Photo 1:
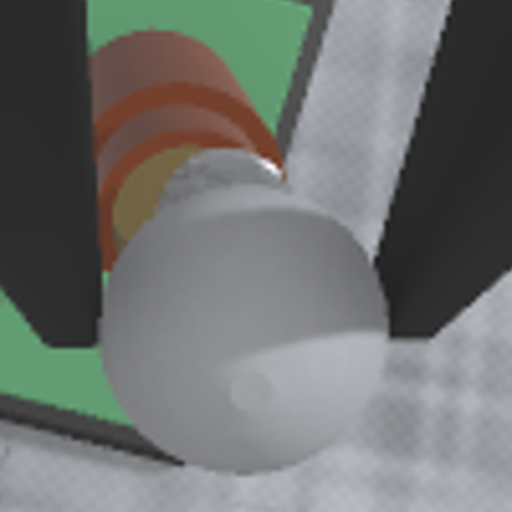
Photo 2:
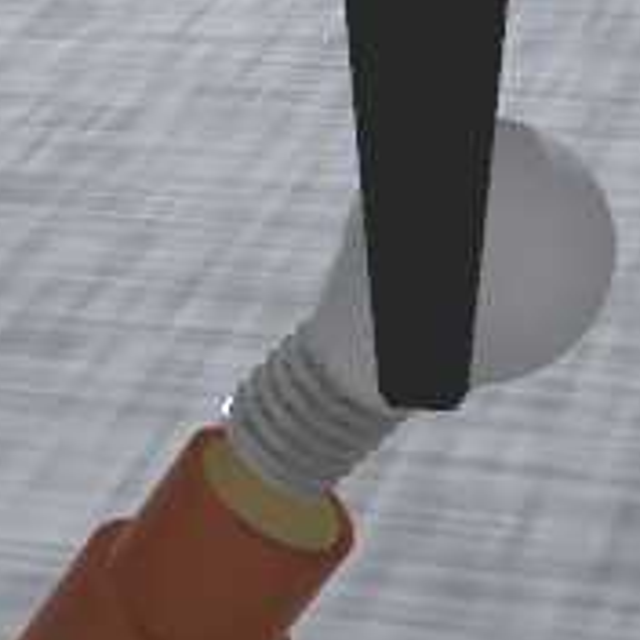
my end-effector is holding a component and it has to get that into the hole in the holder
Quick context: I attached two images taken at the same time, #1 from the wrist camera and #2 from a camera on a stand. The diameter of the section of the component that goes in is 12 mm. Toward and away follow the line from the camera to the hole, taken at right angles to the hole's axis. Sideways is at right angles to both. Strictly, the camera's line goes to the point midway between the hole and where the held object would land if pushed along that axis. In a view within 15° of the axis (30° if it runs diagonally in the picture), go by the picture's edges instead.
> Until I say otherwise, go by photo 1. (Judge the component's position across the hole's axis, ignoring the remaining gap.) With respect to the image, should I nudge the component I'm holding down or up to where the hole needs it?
down
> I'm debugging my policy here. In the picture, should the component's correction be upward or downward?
Downward
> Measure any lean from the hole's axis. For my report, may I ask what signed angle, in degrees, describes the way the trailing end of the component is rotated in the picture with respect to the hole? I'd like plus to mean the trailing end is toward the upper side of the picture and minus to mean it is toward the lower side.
-8°
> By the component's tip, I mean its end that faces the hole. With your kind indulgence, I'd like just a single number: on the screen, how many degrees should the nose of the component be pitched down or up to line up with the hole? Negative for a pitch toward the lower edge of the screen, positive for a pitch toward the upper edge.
-8°
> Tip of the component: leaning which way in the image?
Right
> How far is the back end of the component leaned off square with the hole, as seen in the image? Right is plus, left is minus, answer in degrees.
-2°
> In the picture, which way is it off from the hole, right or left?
right
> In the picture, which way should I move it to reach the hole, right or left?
left
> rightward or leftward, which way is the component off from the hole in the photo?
rightward
